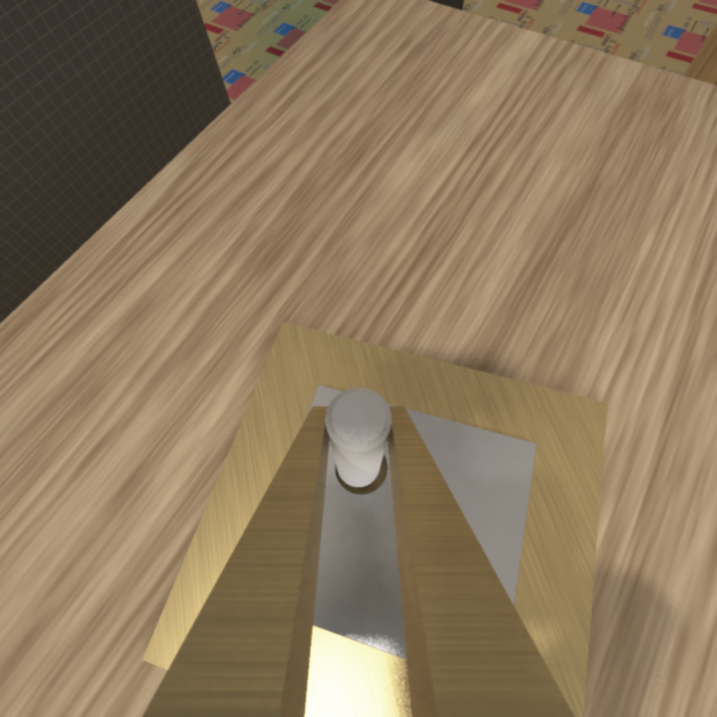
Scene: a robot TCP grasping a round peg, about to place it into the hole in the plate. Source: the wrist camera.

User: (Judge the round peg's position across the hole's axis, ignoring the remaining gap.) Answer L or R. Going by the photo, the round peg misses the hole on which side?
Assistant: L

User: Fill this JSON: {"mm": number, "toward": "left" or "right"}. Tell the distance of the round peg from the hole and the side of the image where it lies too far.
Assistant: {"mm": 1, "toward": "left"}

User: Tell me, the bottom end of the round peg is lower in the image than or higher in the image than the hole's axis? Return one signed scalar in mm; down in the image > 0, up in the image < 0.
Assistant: -1

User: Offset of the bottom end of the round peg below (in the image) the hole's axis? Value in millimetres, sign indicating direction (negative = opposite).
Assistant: -1

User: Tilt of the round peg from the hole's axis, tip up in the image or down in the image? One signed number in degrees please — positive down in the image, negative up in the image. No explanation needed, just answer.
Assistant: 0

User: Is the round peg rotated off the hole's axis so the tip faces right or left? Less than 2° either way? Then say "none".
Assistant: left
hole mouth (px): (361, 467)
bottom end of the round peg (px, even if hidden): (358, 465)
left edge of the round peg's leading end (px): (341, 465)
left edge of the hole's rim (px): (334, 467)
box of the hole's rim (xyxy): [335, 441, 387, 494]
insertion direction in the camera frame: [0.05, 0.40, 0.91]
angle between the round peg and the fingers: 48°
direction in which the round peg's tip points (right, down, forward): [0.00, 0.40, 0.92]

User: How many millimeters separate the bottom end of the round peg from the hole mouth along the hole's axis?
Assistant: Hard to tell when looking along the axis: about 0 to 17 mm. A look from the side would help.
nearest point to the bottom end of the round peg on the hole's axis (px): (361, 467)
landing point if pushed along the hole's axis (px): (358, 466)
